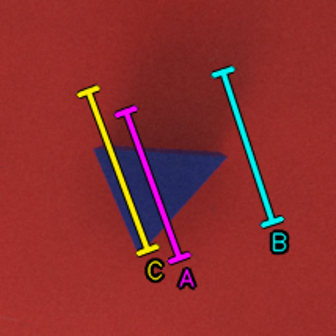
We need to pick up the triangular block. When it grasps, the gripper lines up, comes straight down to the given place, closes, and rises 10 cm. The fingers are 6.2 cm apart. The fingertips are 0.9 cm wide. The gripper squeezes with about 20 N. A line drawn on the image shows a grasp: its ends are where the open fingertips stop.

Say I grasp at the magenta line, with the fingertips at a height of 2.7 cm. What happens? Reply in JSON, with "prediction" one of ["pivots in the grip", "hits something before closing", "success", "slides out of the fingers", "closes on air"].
{"prediction": "success"}
